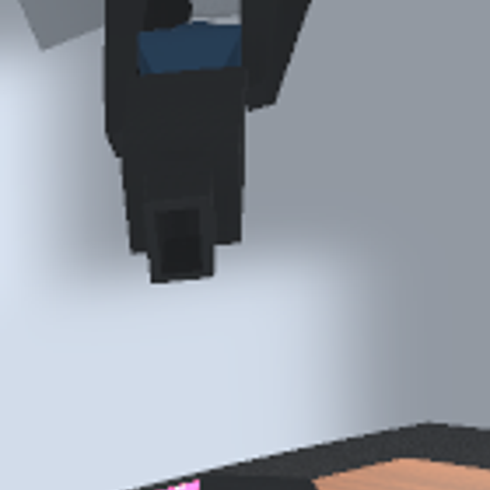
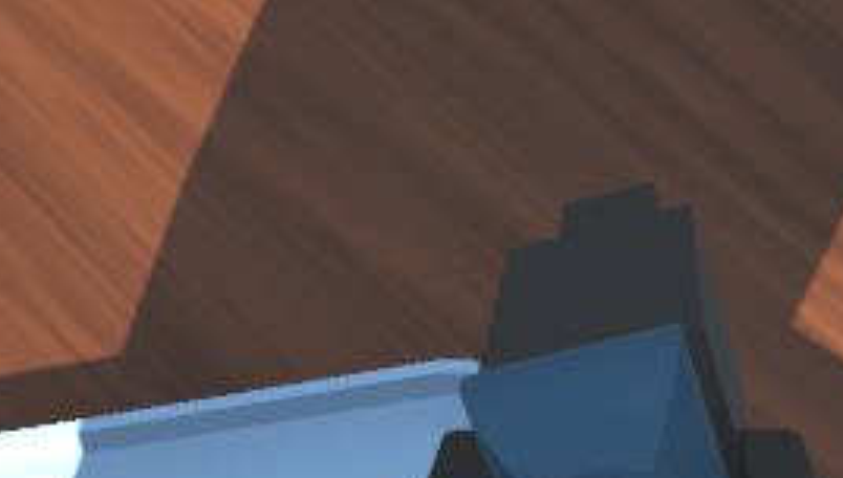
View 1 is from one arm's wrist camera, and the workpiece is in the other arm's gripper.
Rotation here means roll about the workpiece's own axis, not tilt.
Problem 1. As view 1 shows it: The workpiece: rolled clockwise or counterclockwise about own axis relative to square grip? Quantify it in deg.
clockwise, 16°
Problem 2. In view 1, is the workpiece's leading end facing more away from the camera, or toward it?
toward
